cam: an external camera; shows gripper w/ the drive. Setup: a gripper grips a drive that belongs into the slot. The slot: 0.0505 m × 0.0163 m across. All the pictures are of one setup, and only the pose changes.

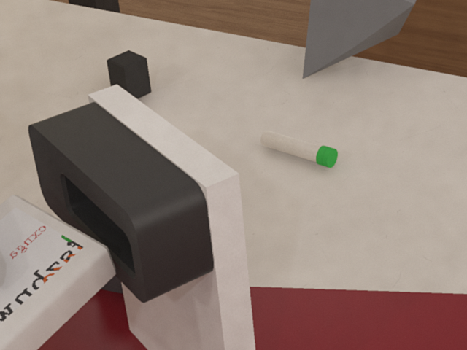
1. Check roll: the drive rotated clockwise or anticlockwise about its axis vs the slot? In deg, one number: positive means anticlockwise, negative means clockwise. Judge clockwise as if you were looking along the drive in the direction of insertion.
-6
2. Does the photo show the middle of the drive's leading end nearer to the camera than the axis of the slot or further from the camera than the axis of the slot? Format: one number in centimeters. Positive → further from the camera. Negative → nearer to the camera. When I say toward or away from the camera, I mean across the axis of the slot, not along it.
0.30
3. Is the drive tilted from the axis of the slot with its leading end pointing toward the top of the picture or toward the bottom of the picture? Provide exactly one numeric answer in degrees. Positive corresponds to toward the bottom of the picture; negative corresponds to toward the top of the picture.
-18
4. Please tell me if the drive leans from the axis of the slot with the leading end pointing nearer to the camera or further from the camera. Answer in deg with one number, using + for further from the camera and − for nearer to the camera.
5

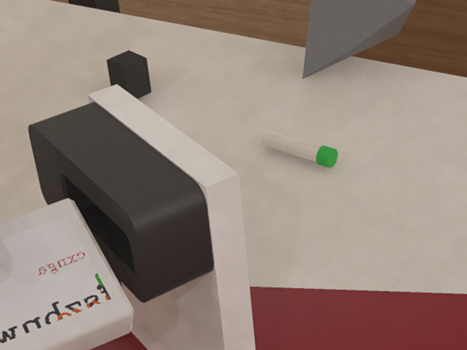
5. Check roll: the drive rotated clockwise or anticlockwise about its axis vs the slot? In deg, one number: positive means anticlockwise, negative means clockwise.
-24
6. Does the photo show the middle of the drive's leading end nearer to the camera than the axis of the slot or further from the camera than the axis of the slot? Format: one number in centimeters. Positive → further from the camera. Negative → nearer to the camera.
-1.68
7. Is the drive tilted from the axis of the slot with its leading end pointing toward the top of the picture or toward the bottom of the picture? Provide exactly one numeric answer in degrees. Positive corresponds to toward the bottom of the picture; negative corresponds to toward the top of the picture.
2
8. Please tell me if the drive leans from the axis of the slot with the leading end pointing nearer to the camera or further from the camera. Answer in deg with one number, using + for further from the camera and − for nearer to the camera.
-3

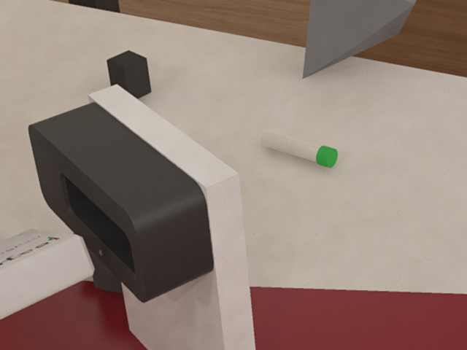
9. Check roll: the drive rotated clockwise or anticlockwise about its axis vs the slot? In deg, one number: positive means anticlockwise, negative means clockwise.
25
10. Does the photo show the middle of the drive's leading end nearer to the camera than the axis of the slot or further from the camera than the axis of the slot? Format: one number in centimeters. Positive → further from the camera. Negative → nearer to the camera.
-0.08
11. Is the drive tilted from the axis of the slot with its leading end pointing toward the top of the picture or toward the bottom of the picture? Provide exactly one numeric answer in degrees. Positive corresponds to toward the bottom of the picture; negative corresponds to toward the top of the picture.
-2
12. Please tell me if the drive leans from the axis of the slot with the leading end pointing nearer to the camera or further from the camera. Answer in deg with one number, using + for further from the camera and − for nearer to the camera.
2

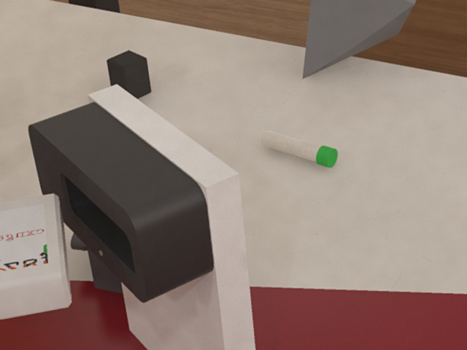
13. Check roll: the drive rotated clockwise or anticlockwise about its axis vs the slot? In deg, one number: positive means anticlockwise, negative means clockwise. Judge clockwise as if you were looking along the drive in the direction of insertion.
-1
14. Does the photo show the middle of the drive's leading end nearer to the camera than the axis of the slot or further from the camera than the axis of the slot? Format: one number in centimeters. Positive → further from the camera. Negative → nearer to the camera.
-0.46
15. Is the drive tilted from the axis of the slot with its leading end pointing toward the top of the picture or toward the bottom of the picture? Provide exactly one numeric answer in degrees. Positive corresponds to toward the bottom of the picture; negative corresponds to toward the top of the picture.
13
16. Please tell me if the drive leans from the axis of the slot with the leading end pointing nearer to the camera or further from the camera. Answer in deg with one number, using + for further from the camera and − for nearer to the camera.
-18

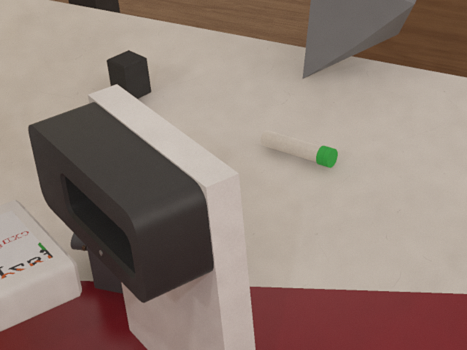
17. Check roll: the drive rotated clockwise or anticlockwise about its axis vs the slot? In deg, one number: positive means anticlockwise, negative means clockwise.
0
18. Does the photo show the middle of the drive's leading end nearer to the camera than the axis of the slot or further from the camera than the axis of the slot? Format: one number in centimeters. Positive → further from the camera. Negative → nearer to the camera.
-0.01
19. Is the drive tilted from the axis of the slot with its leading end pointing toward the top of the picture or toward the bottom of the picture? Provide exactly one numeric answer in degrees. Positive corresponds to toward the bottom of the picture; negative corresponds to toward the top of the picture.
0
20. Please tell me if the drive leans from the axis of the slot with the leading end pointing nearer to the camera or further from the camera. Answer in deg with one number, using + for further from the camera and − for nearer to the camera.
0

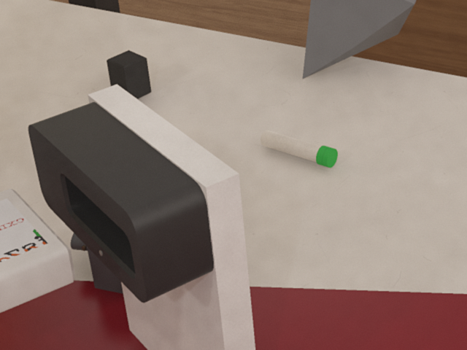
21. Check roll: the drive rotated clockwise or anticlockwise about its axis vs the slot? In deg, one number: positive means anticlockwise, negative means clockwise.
0
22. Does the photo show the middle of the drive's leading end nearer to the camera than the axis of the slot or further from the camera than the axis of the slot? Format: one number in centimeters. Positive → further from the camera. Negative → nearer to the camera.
0.59
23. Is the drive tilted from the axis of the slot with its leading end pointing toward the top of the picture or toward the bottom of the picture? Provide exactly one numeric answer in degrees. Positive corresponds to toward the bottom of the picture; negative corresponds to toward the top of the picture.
1
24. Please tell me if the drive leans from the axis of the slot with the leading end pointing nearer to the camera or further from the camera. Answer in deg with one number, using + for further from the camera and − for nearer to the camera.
1

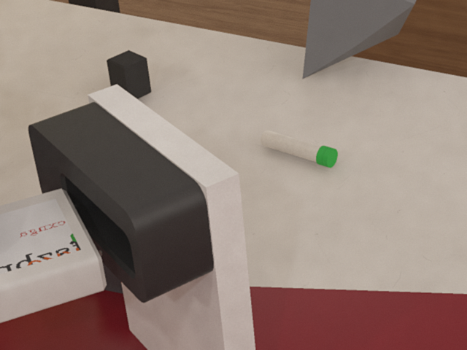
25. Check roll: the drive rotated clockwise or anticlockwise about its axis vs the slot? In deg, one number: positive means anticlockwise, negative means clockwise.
0
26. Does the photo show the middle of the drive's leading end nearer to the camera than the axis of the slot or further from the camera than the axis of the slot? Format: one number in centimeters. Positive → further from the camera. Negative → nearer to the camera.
0.23
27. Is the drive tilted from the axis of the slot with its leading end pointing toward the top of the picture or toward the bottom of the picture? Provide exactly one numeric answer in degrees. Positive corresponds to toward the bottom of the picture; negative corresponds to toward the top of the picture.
6
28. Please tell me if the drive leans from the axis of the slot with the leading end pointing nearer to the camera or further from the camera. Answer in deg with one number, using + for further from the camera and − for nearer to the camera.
-9

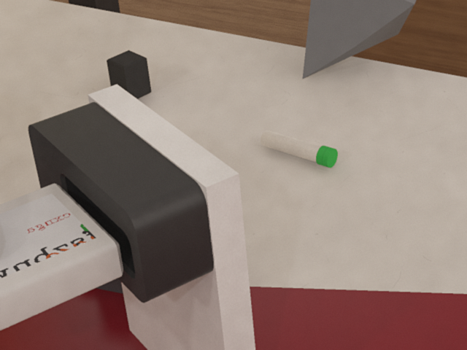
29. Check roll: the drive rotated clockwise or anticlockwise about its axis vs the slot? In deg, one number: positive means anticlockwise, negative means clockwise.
0
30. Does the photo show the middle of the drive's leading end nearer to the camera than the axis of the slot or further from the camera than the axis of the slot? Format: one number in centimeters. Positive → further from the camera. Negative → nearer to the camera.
0.00
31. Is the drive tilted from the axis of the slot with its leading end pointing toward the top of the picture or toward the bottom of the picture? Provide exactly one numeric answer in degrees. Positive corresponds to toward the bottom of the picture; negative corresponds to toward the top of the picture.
0
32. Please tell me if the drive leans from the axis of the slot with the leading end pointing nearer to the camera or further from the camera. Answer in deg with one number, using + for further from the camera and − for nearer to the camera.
0
